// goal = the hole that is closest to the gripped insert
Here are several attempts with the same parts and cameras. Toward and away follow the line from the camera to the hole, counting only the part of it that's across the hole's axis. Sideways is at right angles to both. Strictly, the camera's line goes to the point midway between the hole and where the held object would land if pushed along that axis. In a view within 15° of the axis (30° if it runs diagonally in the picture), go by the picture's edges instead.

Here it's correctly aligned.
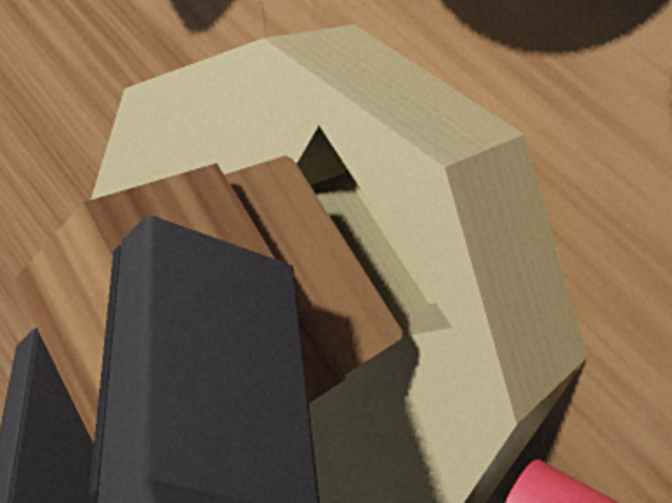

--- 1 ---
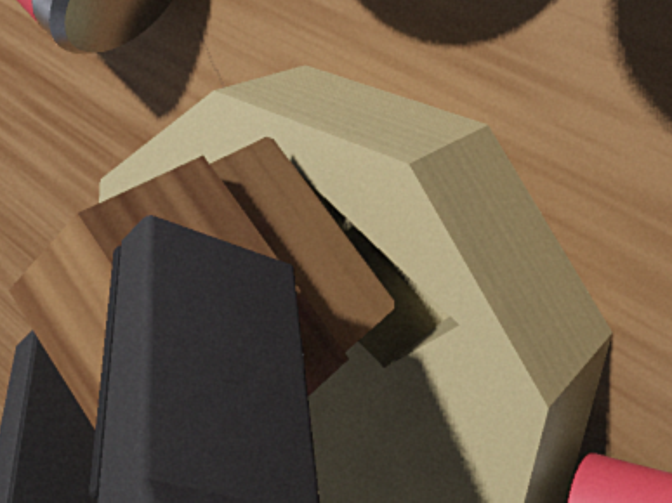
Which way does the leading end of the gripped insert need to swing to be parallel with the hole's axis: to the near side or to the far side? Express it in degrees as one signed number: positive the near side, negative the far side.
0

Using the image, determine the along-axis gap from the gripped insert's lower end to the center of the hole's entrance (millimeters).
4

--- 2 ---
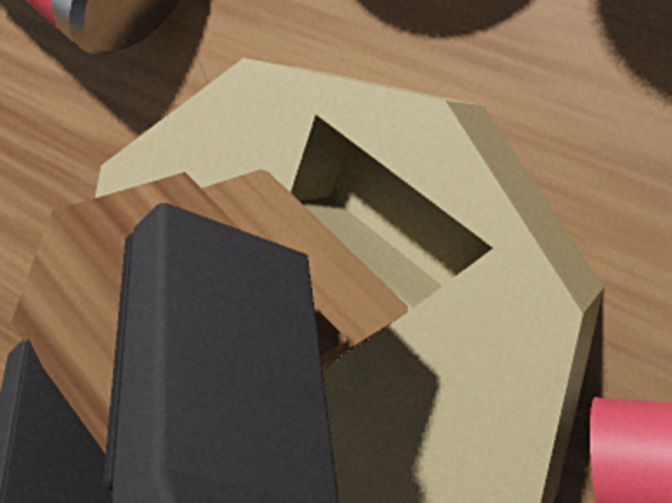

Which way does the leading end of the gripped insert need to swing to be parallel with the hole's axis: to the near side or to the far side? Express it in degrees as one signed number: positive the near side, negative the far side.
-16

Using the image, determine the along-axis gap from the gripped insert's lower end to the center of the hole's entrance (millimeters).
14

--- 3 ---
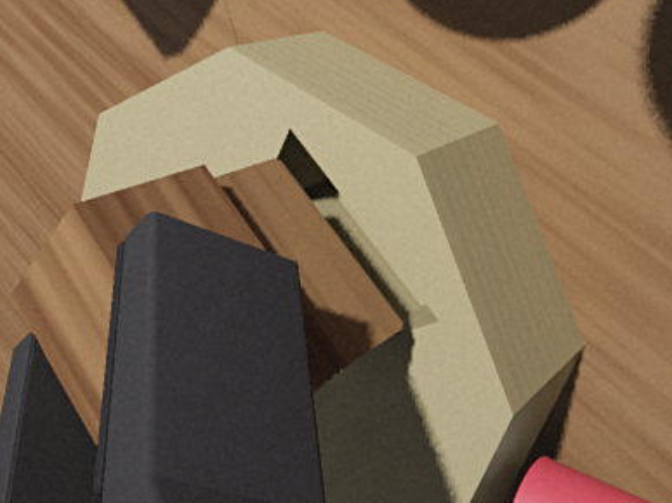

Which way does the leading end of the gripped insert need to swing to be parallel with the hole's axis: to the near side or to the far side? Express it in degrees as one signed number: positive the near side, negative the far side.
0

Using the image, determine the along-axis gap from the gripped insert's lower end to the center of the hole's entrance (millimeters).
3

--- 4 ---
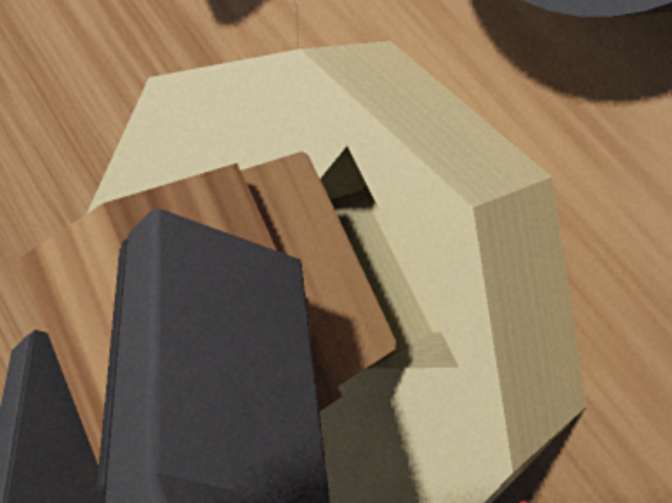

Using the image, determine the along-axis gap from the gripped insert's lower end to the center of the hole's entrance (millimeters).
7

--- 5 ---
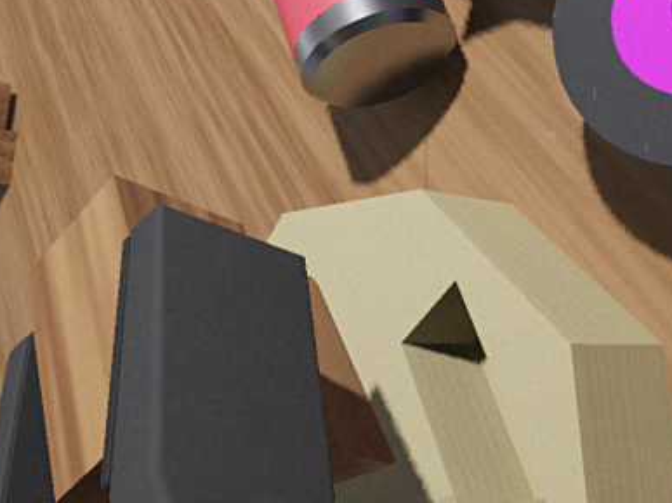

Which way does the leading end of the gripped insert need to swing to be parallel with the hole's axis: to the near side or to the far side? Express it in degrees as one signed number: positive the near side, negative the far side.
6

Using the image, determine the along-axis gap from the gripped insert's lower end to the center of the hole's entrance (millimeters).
27

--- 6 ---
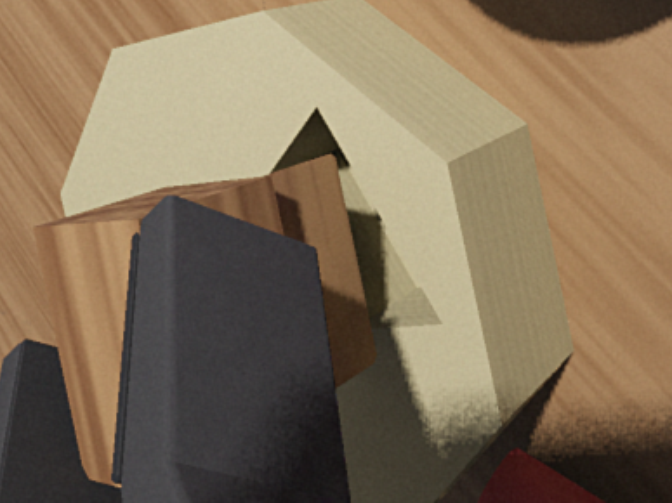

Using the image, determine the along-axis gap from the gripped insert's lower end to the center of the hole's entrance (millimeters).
3

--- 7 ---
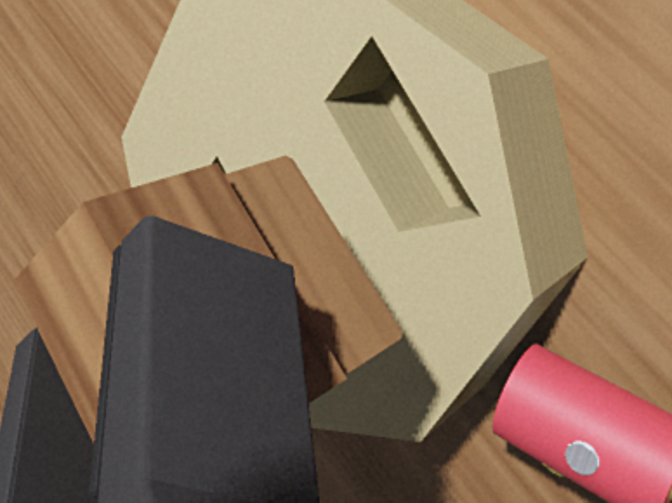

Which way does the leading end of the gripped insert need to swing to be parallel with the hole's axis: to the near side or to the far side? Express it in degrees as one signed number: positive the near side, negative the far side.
-3

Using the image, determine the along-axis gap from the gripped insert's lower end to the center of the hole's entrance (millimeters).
28
